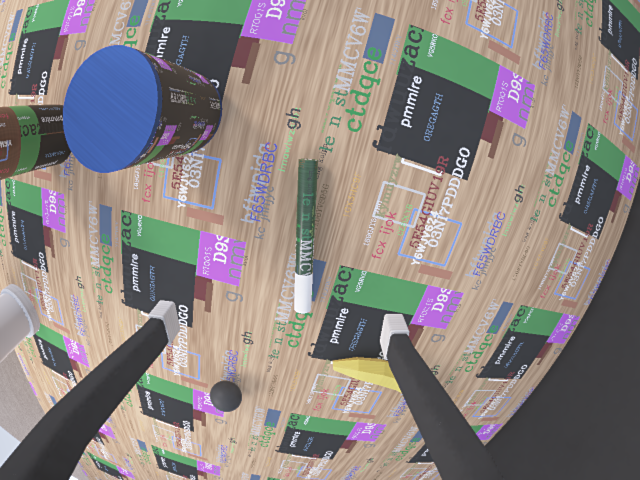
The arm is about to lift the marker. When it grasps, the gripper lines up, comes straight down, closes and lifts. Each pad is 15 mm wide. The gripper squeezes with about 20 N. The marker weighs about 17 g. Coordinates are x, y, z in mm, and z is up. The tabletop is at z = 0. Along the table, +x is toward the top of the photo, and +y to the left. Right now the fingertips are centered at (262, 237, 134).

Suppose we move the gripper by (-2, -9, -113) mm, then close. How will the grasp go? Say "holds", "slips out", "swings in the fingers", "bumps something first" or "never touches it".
never touches it

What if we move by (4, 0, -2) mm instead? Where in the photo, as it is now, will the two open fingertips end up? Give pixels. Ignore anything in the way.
(177, 307) and (382, 319)

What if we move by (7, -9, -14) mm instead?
(200, 292) and (395, 301)

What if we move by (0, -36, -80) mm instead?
(267, 256) and (409, 261)

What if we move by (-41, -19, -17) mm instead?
(231, 356) and (400, 362)
